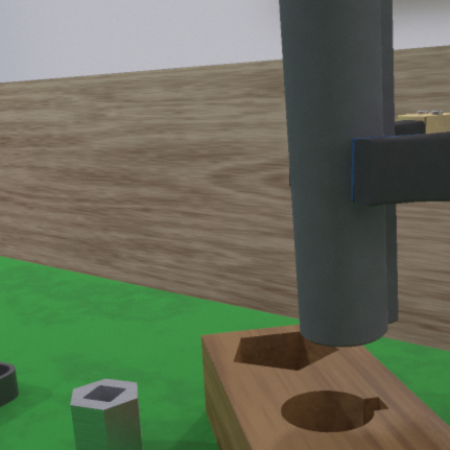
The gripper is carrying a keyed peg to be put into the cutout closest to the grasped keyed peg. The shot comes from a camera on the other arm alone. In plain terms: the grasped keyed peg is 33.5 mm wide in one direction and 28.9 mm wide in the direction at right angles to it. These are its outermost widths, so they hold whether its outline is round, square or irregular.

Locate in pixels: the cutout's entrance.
(327, 410)
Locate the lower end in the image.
(343, 331)
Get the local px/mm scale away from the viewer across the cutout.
1.3
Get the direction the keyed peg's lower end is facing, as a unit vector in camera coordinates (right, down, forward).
[0.09, 0.95, 0.30]
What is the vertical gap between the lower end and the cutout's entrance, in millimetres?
25.1 mm
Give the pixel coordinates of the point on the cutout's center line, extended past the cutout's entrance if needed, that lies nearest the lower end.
(326, 339)
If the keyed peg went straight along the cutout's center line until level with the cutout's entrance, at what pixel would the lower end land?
(343, 400)
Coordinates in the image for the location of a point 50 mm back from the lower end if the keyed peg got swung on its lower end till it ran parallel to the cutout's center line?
(343, 181)
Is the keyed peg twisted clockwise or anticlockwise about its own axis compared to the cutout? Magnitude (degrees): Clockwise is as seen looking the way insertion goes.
Anticlockwise, 12°
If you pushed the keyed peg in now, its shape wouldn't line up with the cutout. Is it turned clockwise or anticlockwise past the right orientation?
It's turned anticlockwise past it.
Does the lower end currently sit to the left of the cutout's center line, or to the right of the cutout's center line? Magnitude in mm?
Right, 5.6 mm
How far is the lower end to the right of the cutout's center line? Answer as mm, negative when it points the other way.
5.6
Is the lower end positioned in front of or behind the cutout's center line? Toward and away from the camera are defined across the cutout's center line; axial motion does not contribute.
Behind
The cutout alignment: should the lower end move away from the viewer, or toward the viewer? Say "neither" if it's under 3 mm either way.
Toward
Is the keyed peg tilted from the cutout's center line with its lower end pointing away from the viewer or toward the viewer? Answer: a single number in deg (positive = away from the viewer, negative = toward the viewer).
1
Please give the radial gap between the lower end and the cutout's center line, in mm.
9.4 mm
